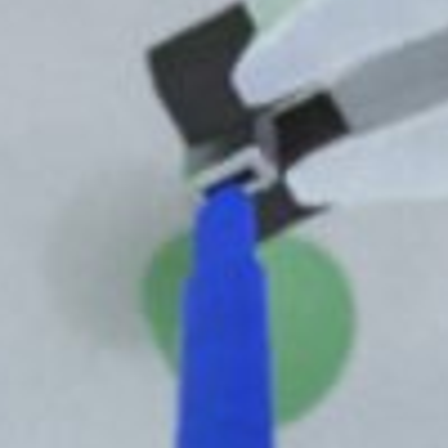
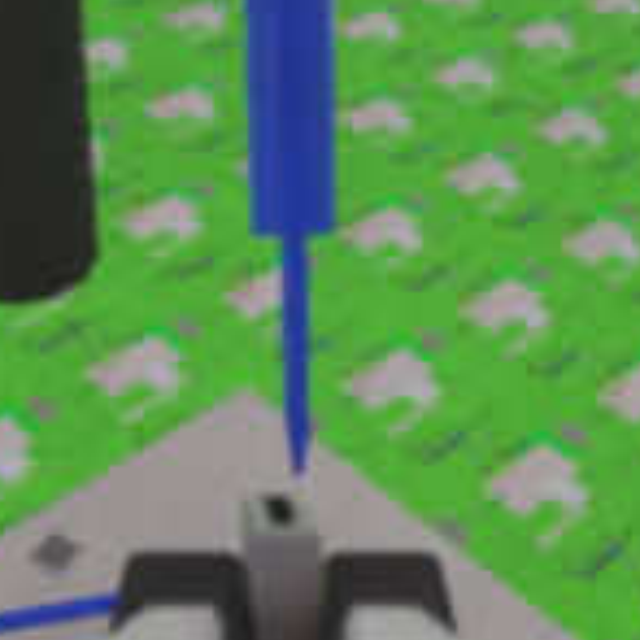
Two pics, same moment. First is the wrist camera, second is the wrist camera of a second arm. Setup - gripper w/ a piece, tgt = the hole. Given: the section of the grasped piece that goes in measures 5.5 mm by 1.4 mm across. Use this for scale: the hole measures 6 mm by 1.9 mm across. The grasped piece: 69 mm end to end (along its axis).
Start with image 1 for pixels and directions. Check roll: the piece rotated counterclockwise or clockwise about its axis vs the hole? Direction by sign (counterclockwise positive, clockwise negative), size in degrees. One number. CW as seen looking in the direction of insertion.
-3

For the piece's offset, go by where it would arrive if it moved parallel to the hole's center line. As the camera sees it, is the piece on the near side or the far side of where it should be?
the near side
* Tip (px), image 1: (224, 189)
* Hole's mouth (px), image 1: (229, 184)
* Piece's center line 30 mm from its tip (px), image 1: (224, 399)
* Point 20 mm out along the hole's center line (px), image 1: (230, 308)
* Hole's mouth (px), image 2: (279, 509)
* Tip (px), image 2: (296, 471)
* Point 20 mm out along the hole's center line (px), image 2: (273, 202)
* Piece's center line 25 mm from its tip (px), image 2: (290, 73)
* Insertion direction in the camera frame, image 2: [0.02, 0.97, 0.24]
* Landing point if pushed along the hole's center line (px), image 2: (297, 509)
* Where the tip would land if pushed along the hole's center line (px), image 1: (224, 175)
